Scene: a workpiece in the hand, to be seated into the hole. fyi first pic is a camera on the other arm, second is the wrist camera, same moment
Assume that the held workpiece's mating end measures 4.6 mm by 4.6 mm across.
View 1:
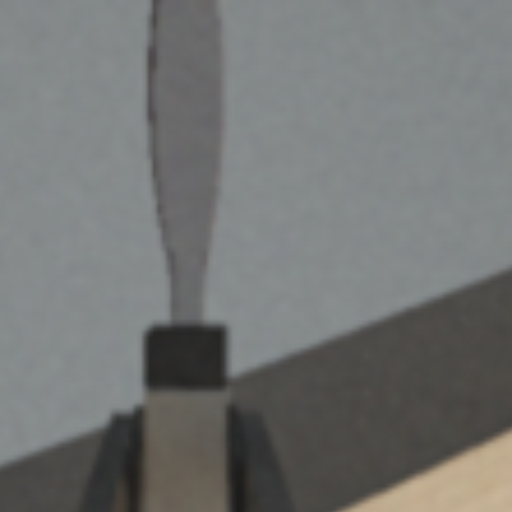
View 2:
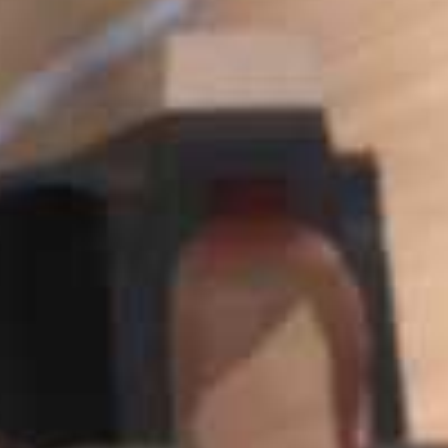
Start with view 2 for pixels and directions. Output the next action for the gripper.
It's lined up and straight, so slide it straight in.
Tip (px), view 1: (187, 325)
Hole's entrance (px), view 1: (187, 326)
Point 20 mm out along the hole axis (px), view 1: (187, 185)
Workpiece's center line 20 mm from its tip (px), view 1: (187, 184)
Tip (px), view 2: (249, 215)
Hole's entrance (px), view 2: (249, 215)
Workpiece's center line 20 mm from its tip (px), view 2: (258, 306)
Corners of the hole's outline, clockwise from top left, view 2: (211, 180), (286, 178), (287, 250), (213, 251)
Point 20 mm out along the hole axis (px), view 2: (258, 305)
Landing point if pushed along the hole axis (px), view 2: (249, 215)
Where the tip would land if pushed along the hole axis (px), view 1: (187, 326)
